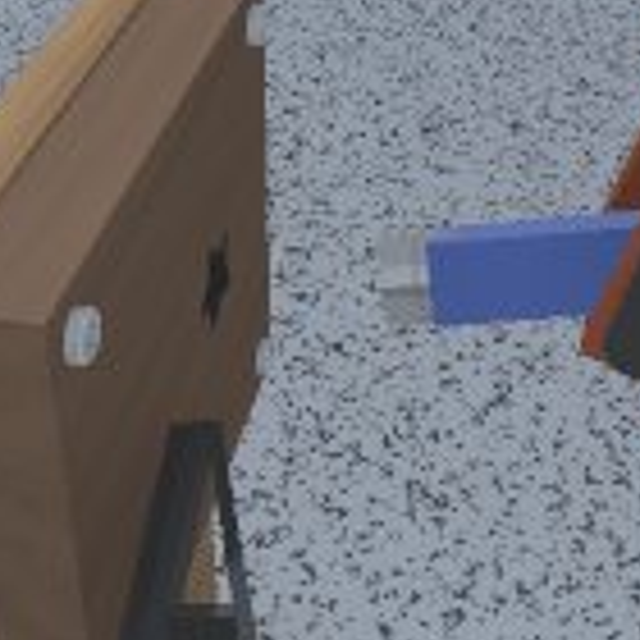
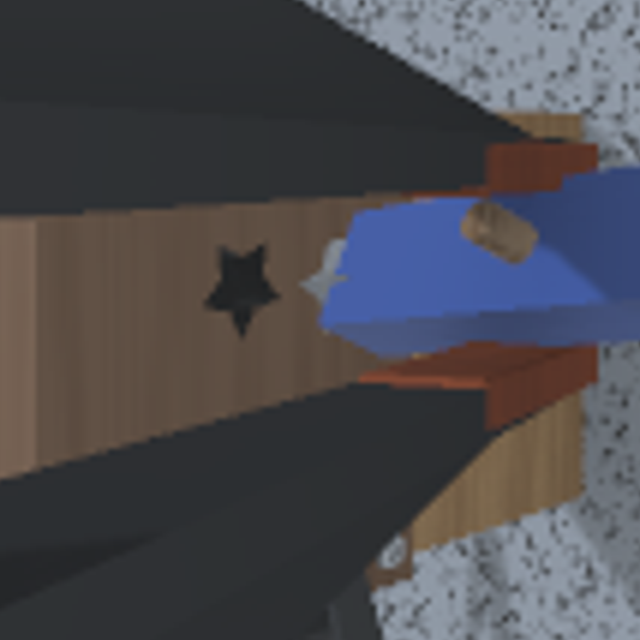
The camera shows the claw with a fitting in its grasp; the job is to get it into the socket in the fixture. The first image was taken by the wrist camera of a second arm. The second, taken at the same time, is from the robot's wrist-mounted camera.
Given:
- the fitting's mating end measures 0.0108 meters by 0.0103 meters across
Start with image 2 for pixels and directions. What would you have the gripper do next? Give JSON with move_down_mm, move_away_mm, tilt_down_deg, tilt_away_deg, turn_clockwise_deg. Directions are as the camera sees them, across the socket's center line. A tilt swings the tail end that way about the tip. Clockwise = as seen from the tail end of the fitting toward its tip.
{"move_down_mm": 0.7, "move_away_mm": 3.0, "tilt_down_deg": 6, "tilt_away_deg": 11, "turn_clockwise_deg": -27}
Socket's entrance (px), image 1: (216, 281)
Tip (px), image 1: (383, 279)
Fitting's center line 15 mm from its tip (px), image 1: (510, 269)
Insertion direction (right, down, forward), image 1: [-0.99, -0.13, 0.09]
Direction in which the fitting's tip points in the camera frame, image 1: [-0.99, 0.09, 0.08]
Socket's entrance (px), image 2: (242, 286)
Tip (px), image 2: (337, 287)
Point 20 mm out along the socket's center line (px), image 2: (354, 294)
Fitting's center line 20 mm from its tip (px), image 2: (443, 275)
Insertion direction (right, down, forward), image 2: [-0.82, 0.00, 0.57]
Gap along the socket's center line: 20 mm
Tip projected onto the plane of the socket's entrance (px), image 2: (225, 279)
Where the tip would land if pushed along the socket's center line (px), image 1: (218, 257)
